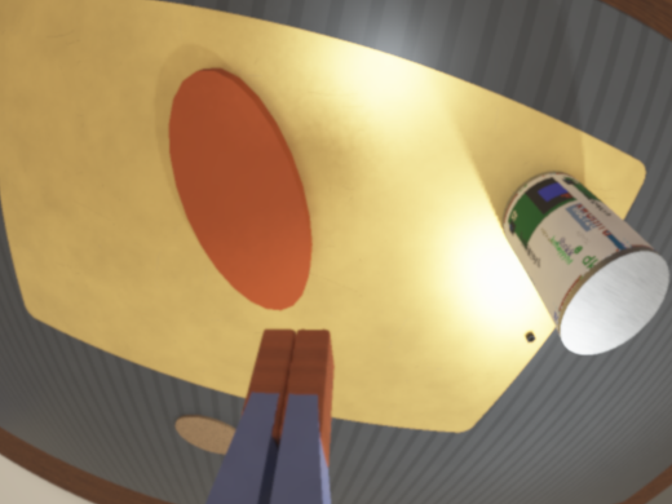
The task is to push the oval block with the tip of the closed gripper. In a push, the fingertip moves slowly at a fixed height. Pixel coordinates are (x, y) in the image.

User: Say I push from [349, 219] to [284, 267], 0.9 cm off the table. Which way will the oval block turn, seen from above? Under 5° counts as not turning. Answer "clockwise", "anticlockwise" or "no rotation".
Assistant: clockwise
